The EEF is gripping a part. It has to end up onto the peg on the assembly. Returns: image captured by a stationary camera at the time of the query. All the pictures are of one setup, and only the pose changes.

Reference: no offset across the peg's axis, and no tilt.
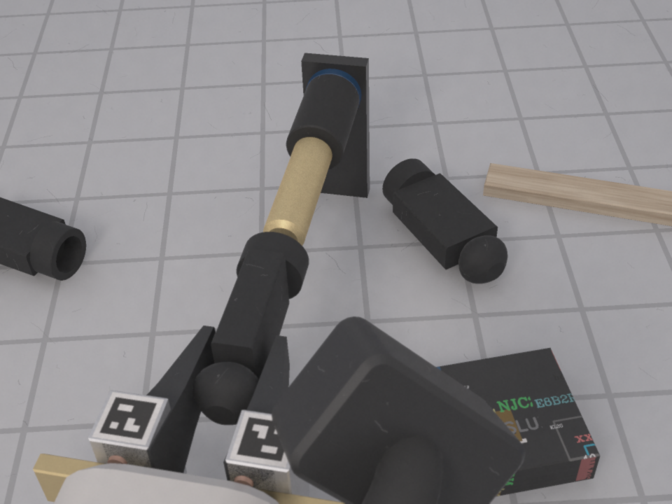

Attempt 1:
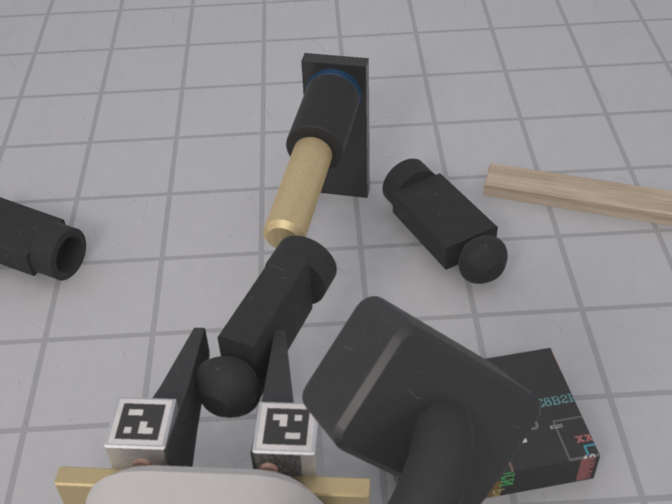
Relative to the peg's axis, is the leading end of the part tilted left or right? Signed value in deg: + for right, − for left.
11.2
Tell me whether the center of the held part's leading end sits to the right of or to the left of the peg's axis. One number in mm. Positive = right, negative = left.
10
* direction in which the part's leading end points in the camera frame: [0.39, -0.65, 0.65]

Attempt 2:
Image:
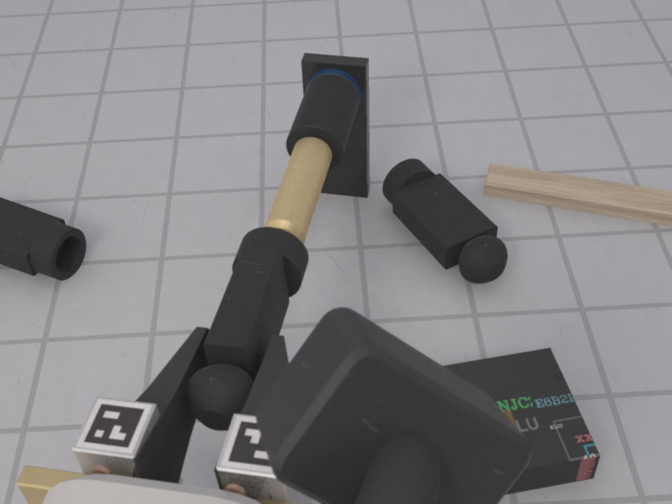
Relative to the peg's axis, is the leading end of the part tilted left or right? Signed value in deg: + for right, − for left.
0.0
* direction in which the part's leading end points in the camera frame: [0.20, -0.69, 0.70]

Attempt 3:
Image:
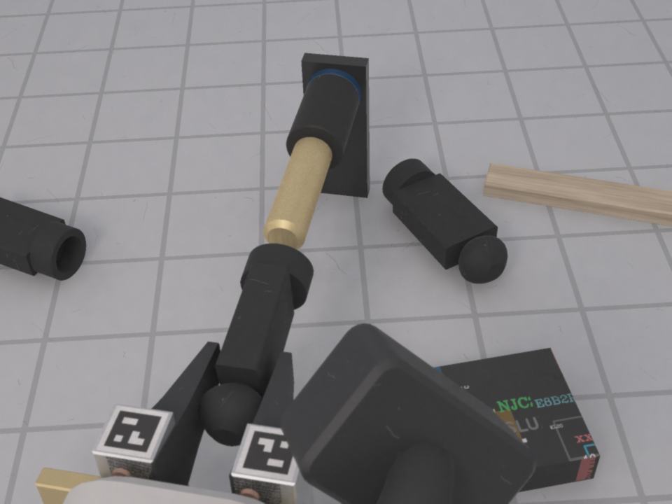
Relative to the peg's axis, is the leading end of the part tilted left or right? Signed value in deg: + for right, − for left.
-1.0
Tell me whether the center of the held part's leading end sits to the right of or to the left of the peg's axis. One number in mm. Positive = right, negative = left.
2
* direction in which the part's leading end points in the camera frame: [0.20, -0.74, 0.65]

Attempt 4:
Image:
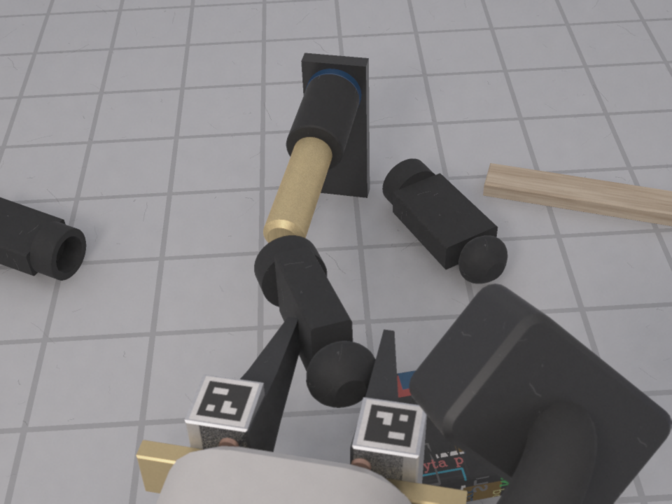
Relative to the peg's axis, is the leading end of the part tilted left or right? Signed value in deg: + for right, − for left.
-25.7
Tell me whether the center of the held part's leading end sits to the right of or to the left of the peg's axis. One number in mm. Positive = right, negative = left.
4
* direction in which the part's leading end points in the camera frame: [-0.31, -0.54, 0.78]

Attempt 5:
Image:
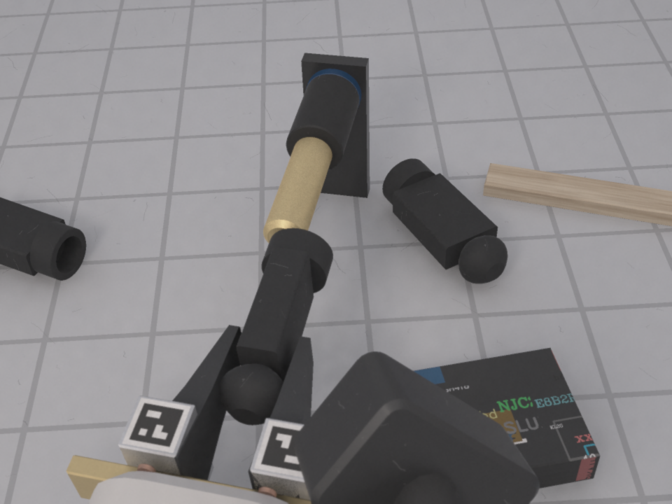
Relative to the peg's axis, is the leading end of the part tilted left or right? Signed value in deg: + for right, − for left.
0.2
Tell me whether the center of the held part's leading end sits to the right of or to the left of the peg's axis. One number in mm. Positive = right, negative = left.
7
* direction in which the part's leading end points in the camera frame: [0.22, -0.75, 0.63]

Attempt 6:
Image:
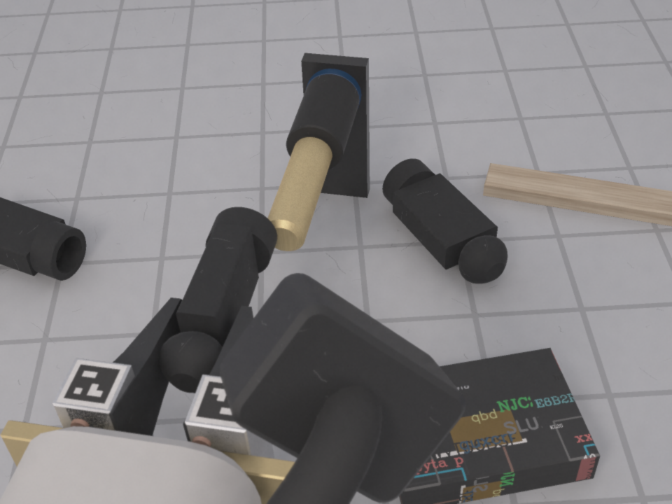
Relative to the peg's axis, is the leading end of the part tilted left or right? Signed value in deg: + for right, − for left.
0.0
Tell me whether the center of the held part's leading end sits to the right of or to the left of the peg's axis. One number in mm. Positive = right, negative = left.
-13
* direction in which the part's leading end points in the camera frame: [0.20, -0.69, 0.70]

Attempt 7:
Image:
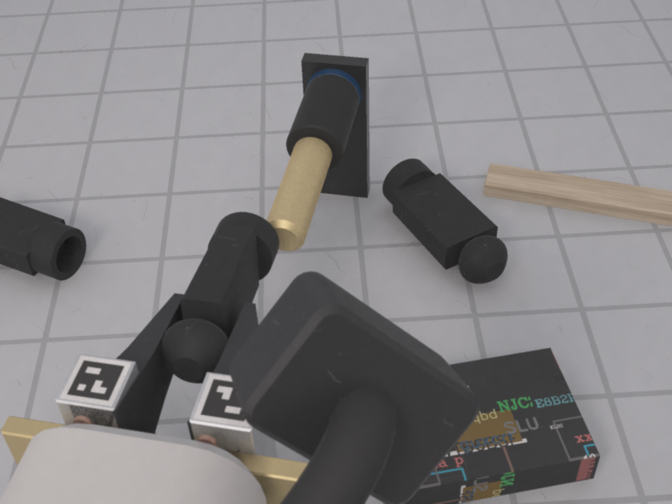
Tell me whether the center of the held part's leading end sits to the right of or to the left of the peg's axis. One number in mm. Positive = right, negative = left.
-11
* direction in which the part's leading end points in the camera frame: [0.18, -0.58, 0.80]
